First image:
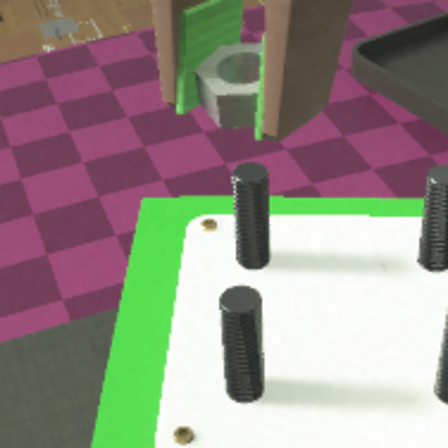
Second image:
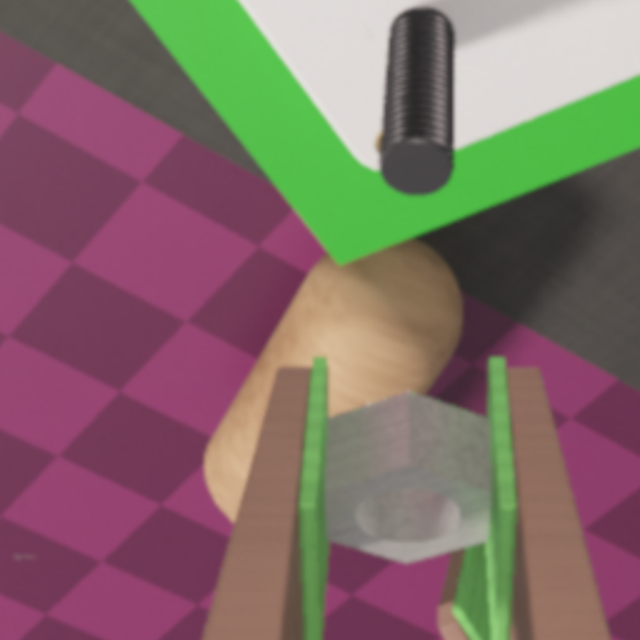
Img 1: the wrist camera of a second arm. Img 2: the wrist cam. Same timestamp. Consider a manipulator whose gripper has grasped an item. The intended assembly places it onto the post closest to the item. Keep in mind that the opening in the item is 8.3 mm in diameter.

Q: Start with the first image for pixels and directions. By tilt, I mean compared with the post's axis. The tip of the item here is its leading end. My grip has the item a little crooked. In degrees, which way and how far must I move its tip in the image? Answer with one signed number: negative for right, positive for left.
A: 3°

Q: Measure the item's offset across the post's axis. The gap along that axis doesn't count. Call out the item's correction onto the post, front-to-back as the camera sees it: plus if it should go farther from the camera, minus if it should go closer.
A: -3.0 mm

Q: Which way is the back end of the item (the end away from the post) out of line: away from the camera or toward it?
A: Toward it

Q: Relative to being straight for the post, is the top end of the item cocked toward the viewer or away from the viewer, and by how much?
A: Toward the viewer, 8°

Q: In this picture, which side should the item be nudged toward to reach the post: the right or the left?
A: It should be nudged toward the left.

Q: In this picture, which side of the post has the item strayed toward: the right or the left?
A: It has strayed toward the right.

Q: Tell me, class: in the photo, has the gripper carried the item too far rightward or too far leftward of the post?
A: It has carried it too far rightward.
